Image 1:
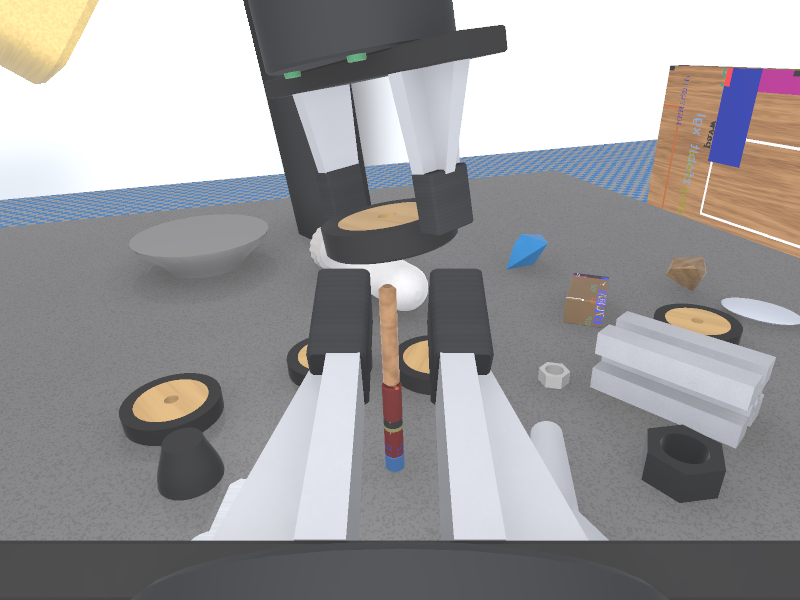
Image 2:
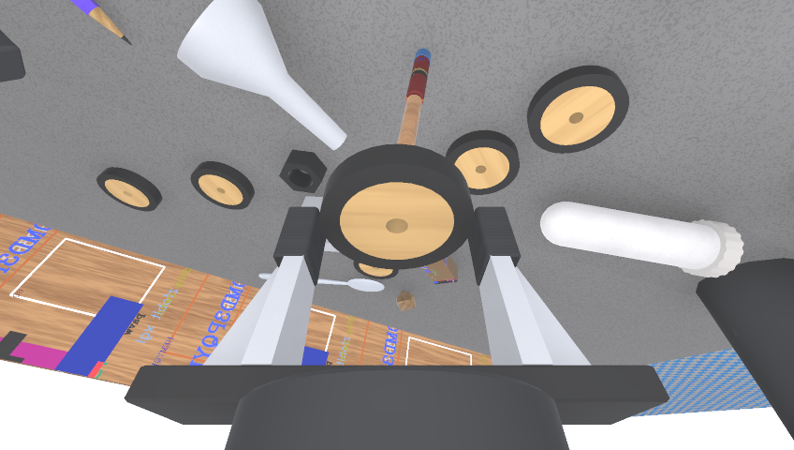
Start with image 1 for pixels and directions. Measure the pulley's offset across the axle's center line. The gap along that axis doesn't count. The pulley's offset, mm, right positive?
2.3 mm
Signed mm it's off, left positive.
-2.3 mm
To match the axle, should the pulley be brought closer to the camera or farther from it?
Closer
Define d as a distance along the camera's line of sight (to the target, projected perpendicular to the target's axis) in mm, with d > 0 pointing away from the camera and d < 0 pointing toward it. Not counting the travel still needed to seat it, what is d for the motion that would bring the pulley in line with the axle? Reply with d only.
-2.2
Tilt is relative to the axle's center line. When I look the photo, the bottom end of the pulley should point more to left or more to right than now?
left
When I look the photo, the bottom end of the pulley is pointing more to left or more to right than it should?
right
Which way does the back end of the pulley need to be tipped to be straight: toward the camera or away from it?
The back end needs to be tipped toward the camera.
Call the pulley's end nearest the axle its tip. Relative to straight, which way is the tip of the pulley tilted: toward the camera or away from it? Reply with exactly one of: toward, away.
toward
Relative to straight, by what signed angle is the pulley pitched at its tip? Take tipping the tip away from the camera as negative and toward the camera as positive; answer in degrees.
+4°
